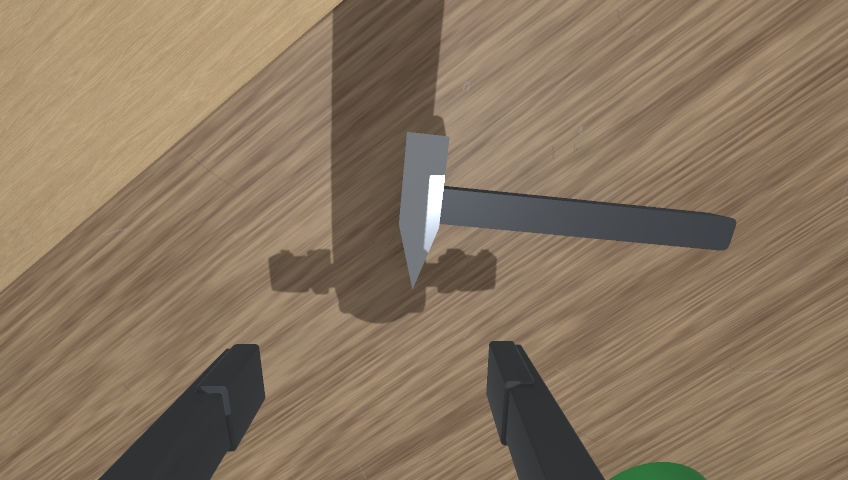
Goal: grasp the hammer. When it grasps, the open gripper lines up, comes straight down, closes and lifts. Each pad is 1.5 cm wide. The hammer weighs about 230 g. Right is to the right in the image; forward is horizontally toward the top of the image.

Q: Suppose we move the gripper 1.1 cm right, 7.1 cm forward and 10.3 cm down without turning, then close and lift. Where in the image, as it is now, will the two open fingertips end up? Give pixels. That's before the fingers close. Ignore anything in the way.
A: [350, 124] and [474, 126]

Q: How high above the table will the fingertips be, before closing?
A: 0.6 cm

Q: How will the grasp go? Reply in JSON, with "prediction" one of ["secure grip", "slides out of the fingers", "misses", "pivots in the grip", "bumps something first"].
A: {"prediction": "secure grip"}

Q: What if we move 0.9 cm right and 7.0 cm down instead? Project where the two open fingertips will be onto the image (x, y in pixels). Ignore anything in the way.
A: [341, 280] and [475, 279]

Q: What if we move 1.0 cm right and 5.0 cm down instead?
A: [335, 297] and [486, 296]

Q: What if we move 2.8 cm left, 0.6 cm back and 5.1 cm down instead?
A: [246, 312] and [397, 310]

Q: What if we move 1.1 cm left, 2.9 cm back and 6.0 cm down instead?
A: [298, 346] and [434, 344]

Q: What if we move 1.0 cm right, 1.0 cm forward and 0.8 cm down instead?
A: [304, 324] and [517, 322]

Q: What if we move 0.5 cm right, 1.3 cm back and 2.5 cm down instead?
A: [310, 360] and [485, 357]

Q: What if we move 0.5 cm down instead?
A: [269, 361] and [483, 358]

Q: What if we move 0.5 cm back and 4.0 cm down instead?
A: [305, 321] and [466, 319]
